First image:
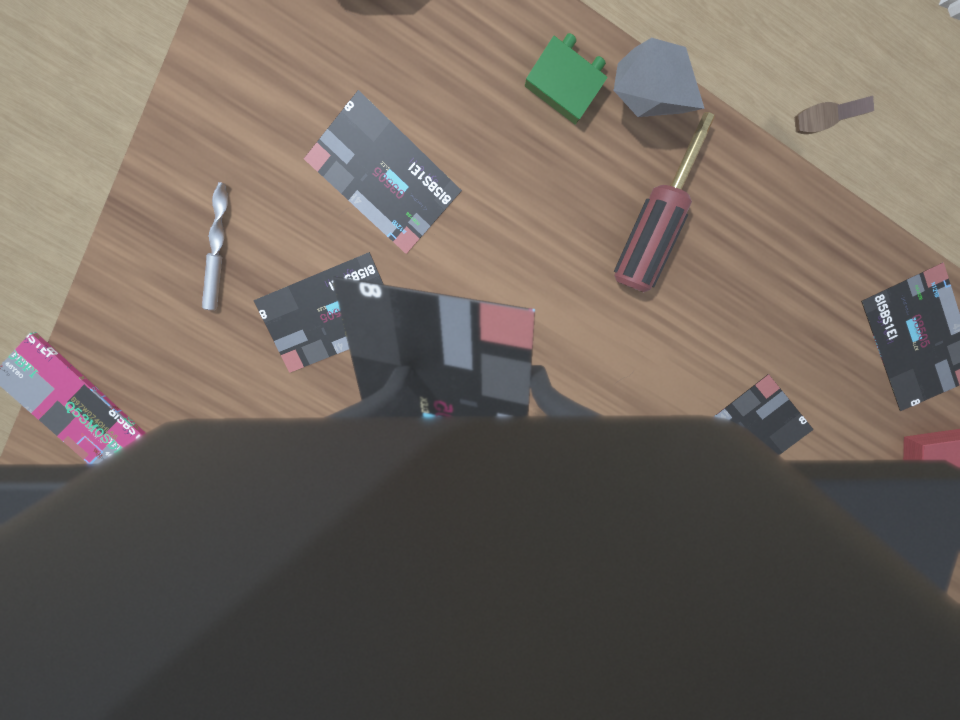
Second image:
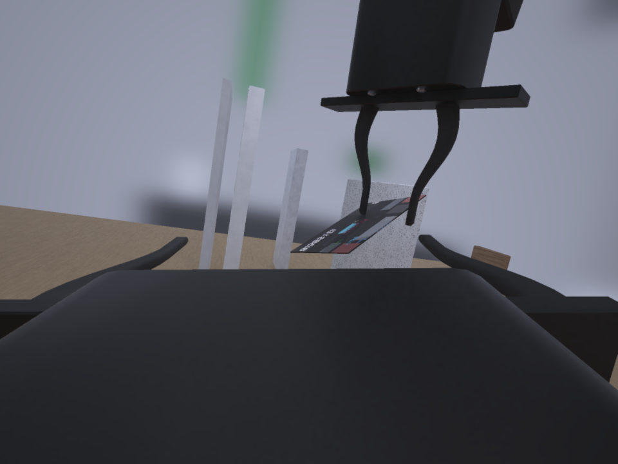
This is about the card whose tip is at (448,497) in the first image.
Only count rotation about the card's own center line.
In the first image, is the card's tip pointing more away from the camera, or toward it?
away
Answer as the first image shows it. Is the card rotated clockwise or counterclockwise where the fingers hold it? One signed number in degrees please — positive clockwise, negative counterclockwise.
+18
